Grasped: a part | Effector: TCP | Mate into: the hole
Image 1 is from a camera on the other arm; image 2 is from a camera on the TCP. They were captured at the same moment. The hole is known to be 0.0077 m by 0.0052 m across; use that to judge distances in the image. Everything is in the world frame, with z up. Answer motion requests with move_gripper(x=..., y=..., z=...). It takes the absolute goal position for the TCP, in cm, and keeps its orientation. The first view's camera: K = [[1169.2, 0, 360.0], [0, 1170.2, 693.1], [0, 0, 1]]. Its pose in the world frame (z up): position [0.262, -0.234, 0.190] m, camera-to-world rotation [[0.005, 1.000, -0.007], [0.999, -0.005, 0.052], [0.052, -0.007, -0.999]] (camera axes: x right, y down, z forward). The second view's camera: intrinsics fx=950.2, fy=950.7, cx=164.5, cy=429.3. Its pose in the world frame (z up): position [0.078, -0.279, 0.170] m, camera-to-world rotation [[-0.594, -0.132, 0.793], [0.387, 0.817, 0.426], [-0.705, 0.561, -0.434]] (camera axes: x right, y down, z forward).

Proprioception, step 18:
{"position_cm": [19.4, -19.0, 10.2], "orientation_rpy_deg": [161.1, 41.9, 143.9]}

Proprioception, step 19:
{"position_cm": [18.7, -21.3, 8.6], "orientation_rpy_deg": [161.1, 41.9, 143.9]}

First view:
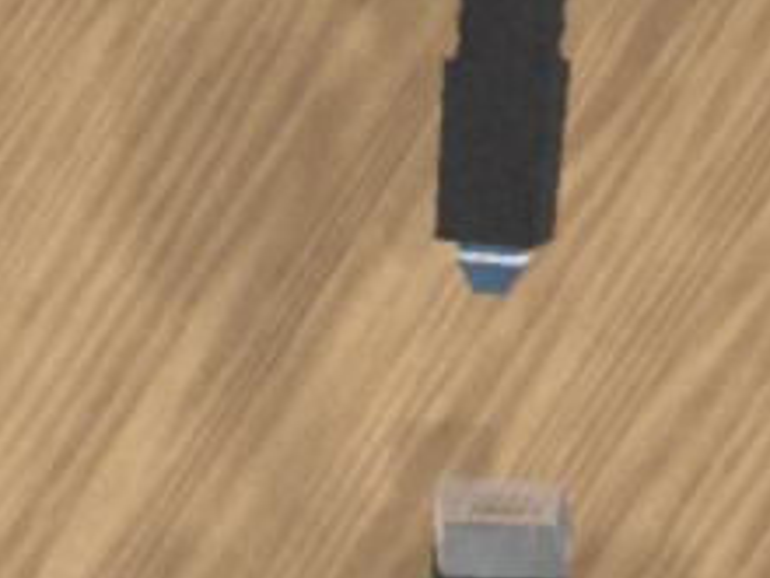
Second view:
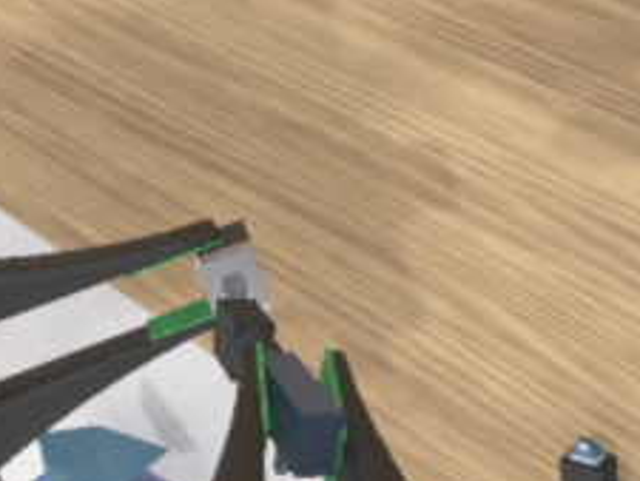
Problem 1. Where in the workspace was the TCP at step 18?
[19.4, -19.0, 10.2]
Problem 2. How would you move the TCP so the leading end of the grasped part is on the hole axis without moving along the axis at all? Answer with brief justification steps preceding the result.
Now at [18.7, -21.3, 8.6]
Move by [-0.1, 0.5, -0.2]
x: 18.7 - 0.1 = 18.6
y: -21.3 + 0.5 = -20.8
z: 8.6 - 0.2 = 8.4
So: move_gripper(x=18.6, y=-20.8, z=8.4)
